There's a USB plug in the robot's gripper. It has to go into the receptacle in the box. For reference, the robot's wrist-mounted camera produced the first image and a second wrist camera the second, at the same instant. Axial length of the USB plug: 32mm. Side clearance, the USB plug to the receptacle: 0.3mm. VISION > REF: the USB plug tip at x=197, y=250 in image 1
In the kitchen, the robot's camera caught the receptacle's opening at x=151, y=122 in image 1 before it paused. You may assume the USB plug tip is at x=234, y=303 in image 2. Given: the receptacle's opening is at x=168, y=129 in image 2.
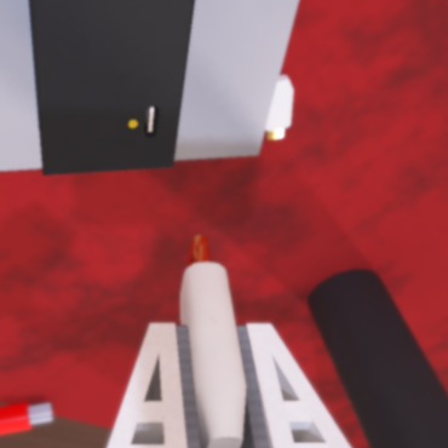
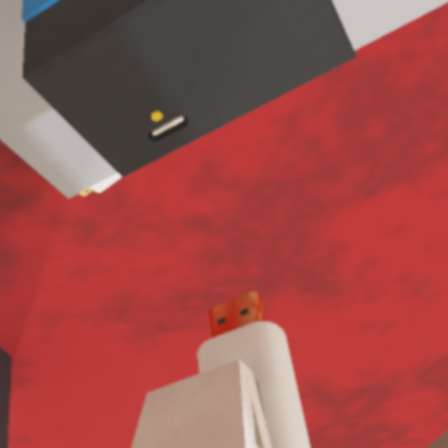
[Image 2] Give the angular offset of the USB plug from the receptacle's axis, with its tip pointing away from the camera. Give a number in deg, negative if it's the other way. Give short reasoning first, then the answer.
Tip at x=234, y=303
10 mm back along its center line: x=243, y=360
If it were straight, that would be at x=247, y=364
The difference has a component of 4.0 px nearer to the camera
At about 3.33 px/mm, that's 4.0 / 3.33 = 1.2 mm
Its tail end leans asin(1.2 / 10) = 7° that way, so its tip points further from the camera
So: 7

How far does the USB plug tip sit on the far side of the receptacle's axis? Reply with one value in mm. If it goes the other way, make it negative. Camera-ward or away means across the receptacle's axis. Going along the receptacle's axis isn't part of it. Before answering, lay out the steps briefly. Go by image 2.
Image 2: tip at x=234, y=303, receptacle at x=168, y=129
Image 1: tip at x=197, y=250, receptacle at x=151, y=122
Let g be the gap along the axis, d the offset away from image 2's camera, and s the offset to the right in image 2
s ≈ 5.2 mm
In image 2 it looks 26.9 mm out along the axis: 0.67 g + 0.74 d - 0.02 s = 26.9
In image 1 it looks 1.4 mm across the axis (right is positive): 0.79 d + 0.62 s = 1.4
Solving: g = 42.9 mm, d = -2.3 mm
So: -2.3

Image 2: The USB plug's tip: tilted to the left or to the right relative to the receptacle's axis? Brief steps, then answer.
Tip at x=234, y=303
10 mm back along its center line: x=243, y=360
If it were straight, that would be at x=247, y=364
The difference has a component of 3.8 px to the left
At about 7.31 px/mm, that's 3.8 / 7.31 = 0.5 mm
Its tail end leans asin(0.5 / 10) = 3° that way, so its tip points to the right
So: right
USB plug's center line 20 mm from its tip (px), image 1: x=211, y=362
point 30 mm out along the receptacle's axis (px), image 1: x=179, y=217
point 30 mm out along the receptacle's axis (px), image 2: x=189, y=250
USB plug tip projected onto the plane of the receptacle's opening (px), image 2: x=192, y=114
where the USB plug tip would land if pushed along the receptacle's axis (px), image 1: x=152, y=101

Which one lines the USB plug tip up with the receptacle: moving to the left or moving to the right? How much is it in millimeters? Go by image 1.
1.4 mm left
